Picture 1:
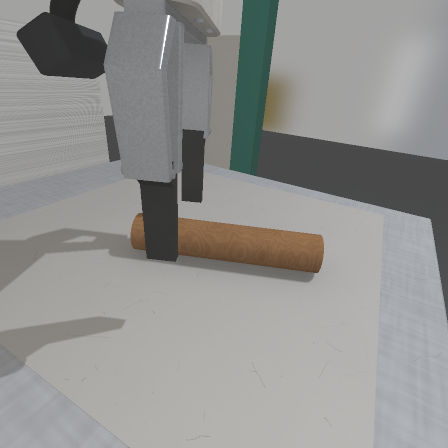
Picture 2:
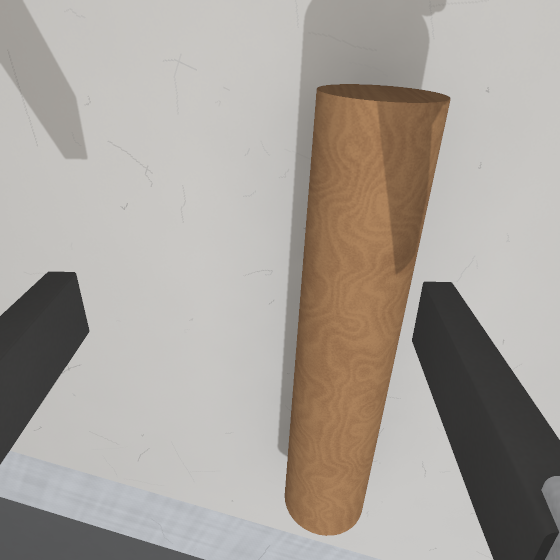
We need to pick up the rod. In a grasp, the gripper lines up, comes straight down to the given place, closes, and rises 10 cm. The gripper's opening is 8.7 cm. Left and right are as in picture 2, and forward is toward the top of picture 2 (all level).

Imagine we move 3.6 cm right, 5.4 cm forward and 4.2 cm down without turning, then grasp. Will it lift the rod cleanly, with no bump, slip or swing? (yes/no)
yes

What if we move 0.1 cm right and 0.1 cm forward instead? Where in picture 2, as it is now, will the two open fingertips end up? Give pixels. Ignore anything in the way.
(84, 300) and (420, 309)

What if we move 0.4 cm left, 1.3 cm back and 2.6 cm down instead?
(112, 296) and (381, 303)
